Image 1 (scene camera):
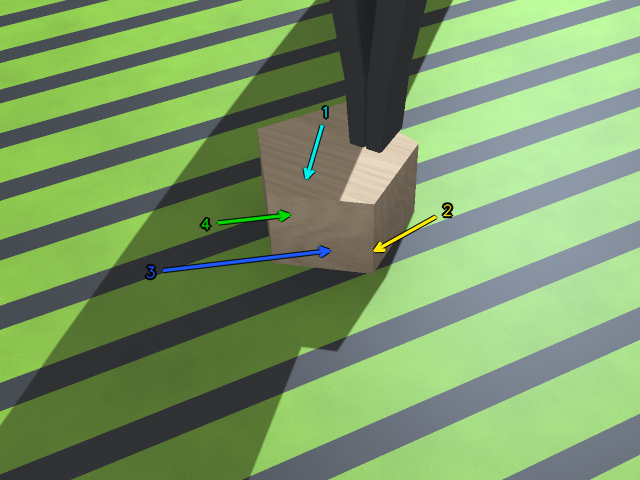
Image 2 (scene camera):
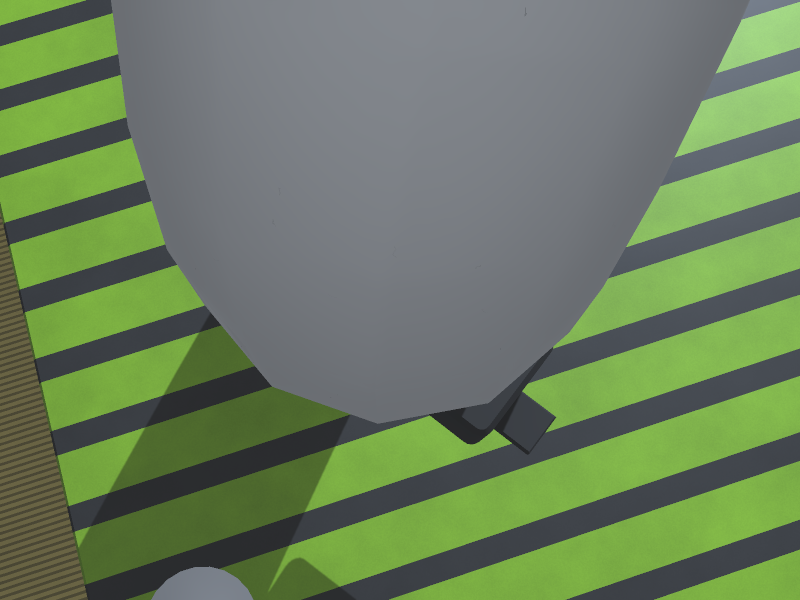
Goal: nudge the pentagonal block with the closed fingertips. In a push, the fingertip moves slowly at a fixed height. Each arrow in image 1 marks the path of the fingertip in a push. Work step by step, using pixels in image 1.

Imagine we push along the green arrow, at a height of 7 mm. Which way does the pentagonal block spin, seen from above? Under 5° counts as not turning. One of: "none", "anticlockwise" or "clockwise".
Center of mass: (333, 188)
Path: (219, 222) to (288, 215)
The line of the push goes through the center of mass.
That leaves almost no lever to turn it.
Answer: none
